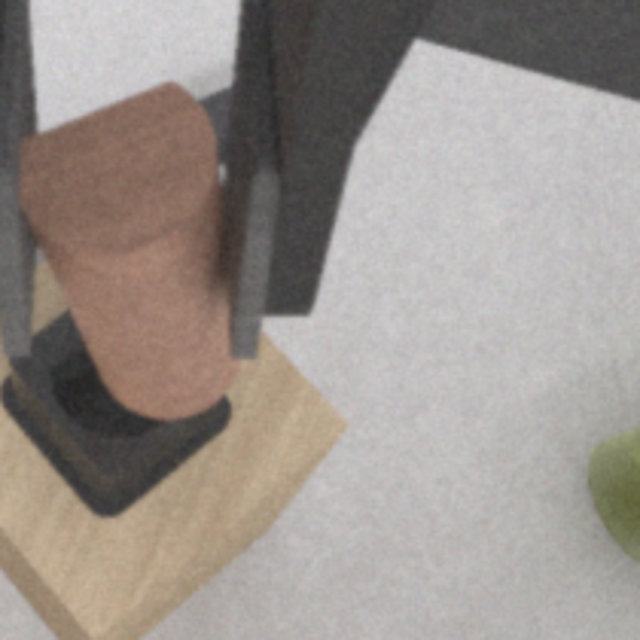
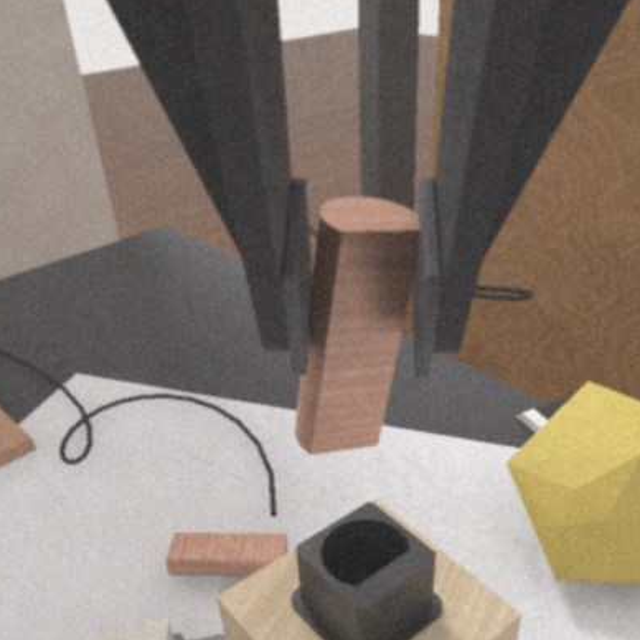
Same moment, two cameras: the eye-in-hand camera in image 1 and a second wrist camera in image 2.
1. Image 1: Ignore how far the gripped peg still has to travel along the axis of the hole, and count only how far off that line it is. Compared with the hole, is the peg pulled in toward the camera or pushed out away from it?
Pulled in
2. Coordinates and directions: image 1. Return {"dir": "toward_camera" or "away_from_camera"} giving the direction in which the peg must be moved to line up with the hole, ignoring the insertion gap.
{"dir": "away_from_camera"}
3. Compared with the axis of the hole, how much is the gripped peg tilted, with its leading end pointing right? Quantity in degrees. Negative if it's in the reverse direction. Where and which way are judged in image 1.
+10
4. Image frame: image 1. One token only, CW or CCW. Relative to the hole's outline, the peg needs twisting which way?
CCW
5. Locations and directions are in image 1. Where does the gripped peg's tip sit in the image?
[169, 348]
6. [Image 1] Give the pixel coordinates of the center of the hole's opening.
[118, 368]
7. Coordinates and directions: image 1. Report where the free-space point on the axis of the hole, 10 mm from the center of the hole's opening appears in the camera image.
[120, 342]
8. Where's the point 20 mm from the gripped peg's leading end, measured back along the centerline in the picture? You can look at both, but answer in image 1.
[145, 269]
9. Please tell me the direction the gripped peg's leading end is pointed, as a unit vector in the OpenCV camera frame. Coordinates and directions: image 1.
[0.14, 0.30, 0.94]
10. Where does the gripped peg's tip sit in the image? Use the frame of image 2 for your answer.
[337, 434]
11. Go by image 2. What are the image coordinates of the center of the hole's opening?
[365, 551]
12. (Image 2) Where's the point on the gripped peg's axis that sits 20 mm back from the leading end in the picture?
[353, 337]
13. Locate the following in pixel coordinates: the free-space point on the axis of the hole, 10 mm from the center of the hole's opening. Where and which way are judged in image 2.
[364, 512]
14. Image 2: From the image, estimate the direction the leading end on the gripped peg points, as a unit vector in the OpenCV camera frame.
[-0.14, 0.79, 0.60]
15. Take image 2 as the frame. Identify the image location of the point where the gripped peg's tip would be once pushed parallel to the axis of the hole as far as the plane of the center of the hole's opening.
[341, 531]
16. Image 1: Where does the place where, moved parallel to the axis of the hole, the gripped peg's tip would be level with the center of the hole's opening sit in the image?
[157, 411]
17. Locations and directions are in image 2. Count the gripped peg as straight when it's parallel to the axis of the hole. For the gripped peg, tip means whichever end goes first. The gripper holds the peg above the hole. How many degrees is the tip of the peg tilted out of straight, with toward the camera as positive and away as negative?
-2°
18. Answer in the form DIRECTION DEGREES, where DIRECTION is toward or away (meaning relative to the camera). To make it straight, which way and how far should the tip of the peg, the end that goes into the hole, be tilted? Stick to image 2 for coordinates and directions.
toward 2
